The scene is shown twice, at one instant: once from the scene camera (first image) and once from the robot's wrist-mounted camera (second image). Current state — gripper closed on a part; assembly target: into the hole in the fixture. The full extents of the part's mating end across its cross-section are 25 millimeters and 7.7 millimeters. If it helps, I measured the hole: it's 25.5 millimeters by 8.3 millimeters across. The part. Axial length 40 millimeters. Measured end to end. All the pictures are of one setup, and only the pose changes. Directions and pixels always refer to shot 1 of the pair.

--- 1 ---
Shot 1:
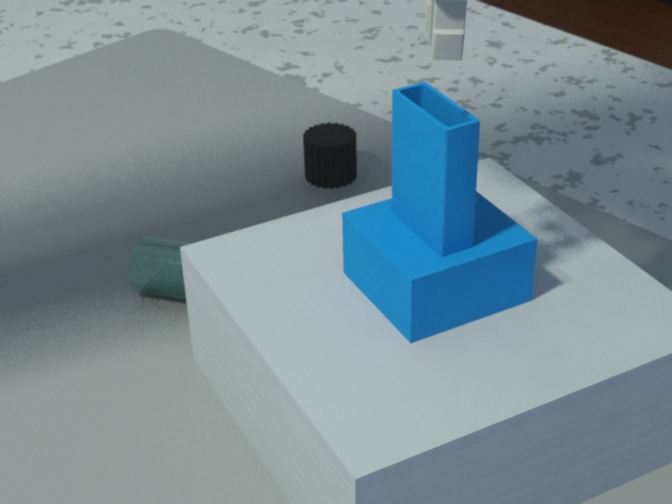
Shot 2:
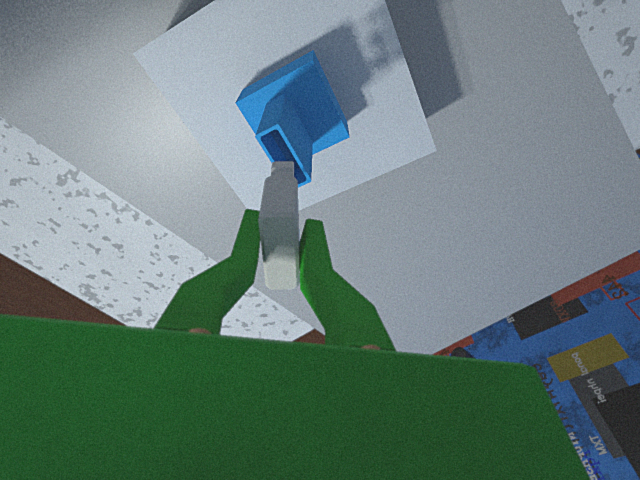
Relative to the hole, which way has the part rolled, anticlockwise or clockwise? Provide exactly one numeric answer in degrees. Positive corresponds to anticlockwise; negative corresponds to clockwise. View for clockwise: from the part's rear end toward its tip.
-27
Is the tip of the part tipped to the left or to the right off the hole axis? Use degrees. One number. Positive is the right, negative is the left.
-2
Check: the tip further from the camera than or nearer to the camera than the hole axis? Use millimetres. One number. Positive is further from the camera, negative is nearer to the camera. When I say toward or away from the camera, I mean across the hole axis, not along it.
-3
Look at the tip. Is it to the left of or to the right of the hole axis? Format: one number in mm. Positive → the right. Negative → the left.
2
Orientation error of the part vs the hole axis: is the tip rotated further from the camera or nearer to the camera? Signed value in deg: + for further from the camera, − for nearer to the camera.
-1
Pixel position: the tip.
(442, 43)
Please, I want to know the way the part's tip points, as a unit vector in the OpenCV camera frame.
[-0.02, 0.84, 0.54]
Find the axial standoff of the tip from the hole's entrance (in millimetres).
19 mm

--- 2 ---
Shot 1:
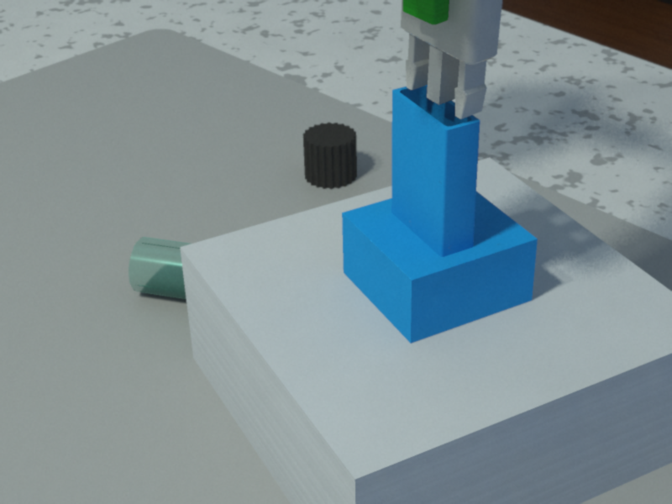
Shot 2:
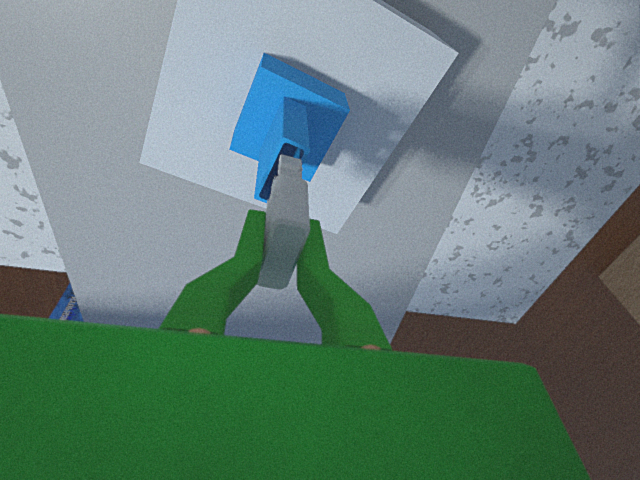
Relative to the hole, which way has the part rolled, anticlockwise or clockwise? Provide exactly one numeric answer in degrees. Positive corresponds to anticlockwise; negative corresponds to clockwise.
9
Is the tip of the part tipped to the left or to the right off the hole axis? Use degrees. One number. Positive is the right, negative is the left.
-2
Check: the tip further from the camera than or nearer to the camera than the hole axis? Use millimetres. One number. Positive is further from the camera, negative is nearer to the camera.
0
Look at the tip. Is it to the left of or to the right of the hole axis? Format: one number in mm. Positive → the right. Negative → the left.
2
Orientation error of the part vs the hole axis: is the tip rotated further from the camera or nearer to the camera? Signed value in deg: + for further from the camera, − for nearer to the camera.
2
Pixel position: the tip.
(443, 98)
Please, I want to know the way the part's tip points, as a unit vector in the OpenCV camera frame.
[-0.01, 0.81, 0.59]
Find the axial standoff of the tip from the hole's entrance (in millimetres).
2 mm

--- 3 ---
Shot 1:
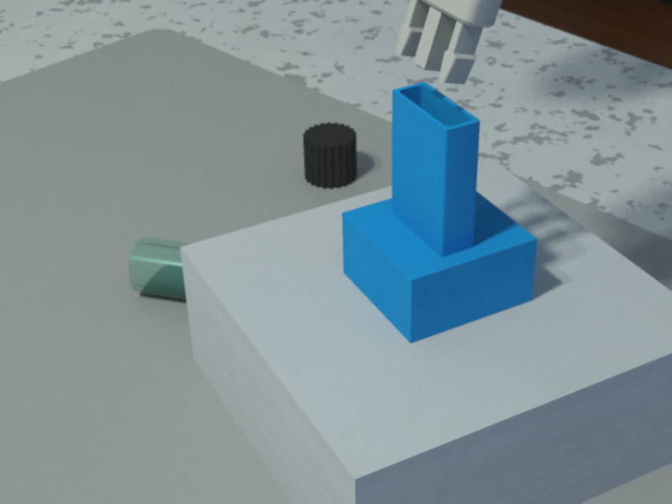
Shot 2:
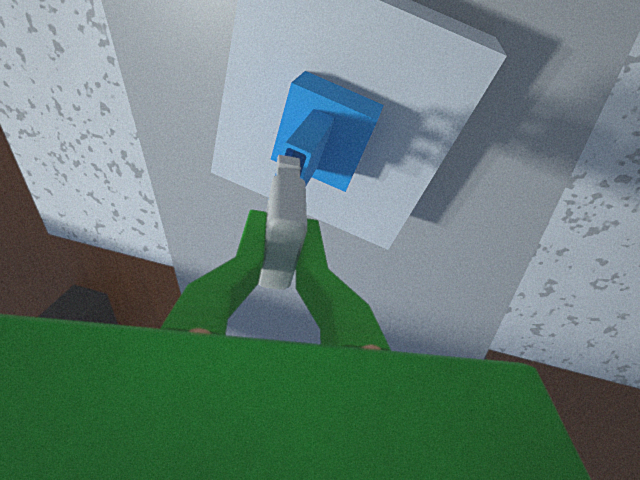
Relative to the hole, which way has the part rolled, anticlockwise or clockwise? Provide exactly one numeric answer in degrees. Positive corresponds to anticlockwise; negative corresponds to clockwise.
4
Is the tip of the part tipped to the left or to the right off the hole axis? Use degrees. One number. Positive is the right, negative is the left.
-15
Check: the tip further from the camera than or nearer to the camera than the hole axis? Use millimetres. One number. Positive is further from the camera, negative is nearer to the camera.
3
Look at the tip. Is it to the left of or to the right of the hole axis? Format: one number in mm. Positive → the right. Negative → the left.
-2
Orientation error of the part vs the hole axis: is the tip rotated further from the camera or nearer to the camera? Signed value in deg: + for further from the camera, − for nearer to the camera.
-10
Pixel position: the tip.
(429, 68)
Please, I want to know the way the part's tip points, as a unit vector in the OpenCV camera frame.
[-0.26, 0.88, 0.41]
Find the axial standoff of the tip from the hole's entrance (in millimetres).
9 mm

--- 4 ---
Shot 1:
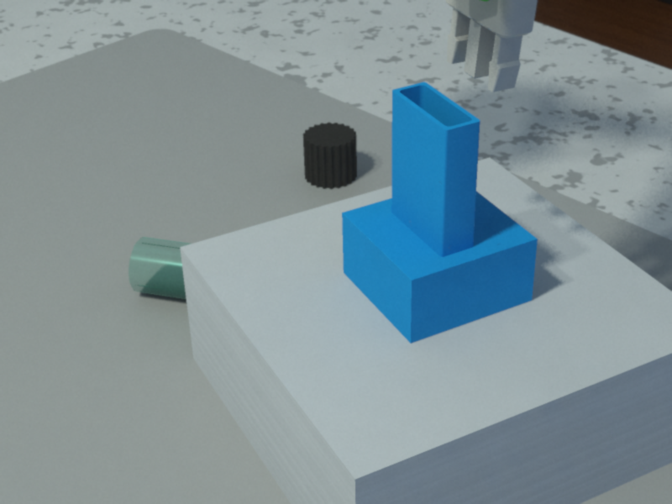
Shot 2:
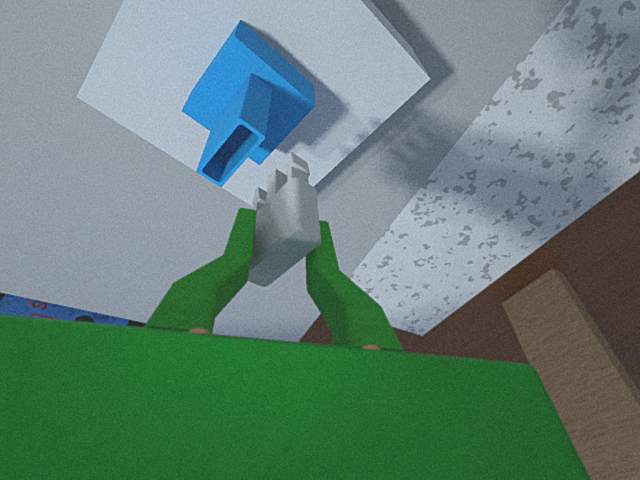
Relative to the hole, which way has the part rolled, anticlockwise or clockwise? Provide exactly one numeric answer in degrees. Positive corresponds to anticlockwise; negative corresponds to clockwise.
1
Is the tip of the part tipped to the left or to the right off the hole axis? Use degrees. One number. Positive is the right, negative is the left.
-4
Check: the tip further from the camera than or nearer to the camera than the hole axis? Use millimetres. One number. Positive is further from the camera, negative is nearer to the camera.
15
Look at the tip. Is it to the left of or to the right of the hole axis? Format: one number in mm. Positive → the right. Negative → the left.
12
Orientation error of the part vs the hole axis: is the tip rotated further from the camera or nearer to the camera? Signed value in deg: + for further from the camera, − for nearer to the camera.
-1
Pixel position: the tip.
(480, 73)
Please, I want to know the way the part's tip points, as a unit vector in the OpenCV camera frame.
[-0.05, 0.83, 0.55]
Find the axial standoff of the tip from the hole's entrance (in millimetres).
3 mm

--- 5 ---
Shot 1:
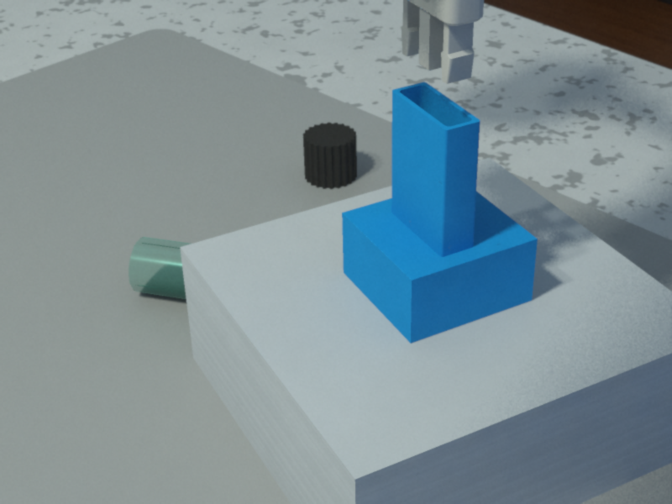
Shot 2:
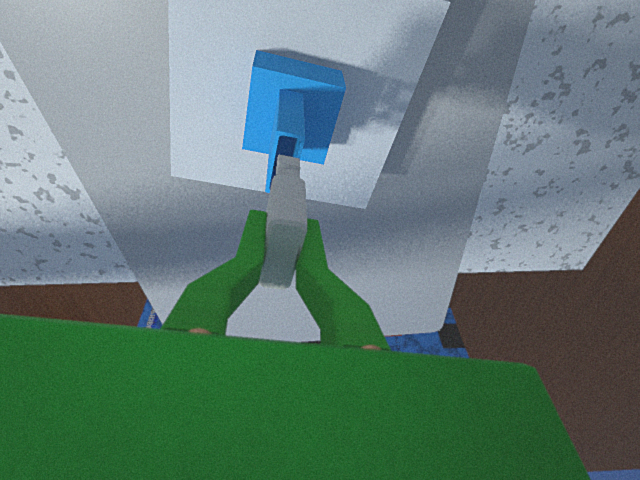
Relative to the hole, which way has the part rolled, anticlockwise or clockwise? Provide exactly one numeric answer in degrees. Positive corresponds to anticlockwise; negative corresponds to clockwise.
0
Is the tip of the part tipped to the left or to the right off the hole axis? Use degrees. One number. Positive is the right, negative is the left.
0
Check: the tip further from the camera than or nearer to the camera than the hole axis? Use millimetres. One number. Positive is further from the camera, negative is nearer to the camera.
0
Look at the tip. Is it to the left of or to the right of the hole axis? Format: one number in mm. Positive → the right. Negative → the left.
0
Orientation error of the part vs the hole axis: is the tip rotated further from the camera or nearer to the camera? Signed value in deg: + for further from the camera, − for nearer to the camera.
0
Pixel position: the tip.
(436, 65)
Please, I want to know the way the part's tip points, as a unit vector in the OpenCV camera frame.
[0.02, 0.83, 0.55]
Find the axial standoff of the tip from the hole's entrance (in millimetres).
12 mm
